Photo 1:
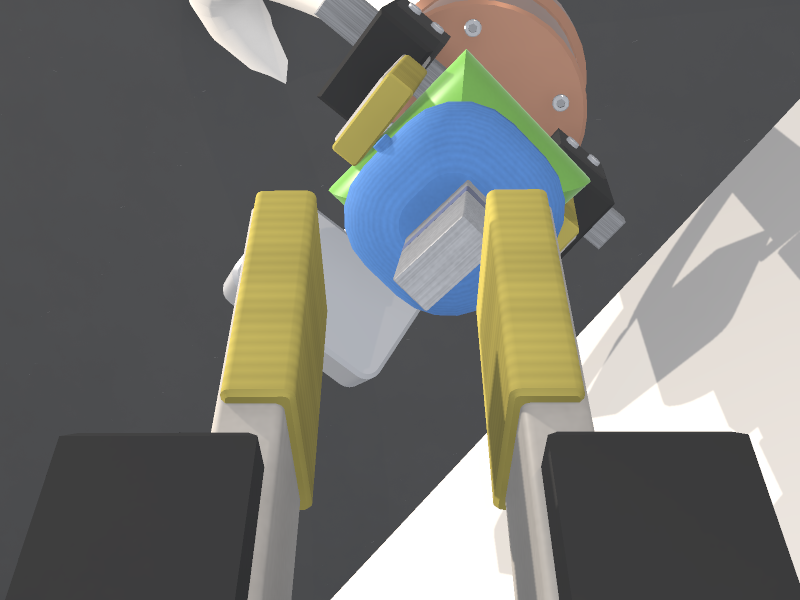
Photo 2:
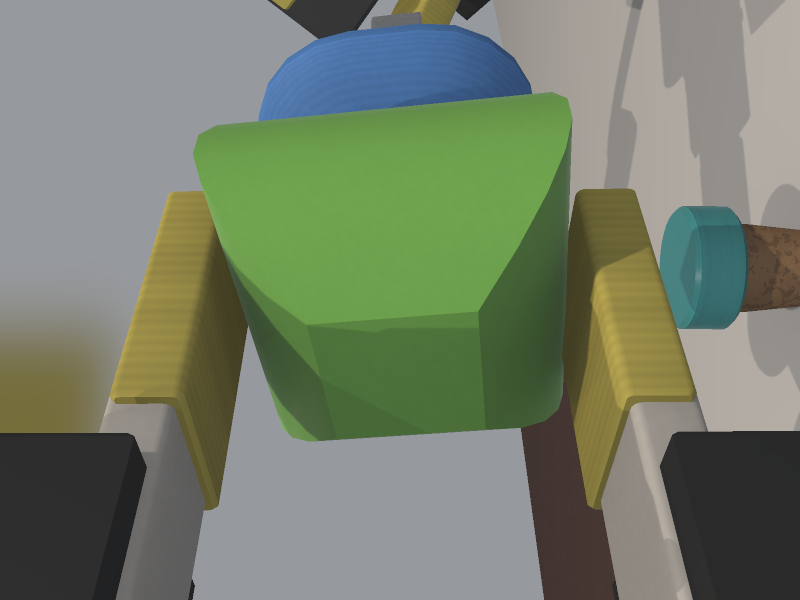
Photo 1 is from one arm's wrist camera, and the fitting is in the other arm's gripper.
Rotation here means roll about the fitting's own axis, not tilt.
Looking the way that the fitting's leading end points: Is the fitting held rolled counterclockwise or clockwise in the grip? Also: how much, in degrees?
Counterclockwise, 6 degrees
